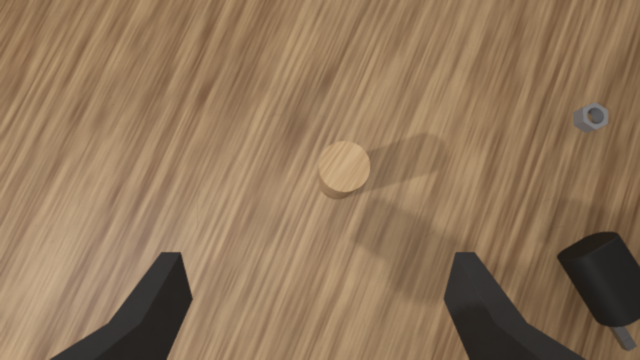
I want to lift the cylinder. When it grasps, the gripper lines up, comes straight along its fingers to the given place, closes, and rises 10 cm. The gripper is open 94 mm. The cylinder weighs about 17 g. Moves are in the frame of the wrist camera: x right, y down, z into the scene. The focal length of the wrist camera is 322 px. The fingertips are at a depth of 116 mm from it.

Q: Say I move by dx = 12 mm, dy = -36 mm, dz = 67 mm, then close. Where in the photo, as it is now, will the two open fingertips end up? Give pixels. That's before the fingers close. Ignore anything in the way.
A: (256, 177) and (422, 178)

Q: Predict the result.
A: It's held firmly, and lifts cleanly.

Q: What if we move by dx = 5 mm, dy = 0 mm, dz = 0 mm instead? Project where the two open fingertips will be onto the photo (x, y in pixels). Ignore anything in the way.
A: (201, 276) and (462, 276)
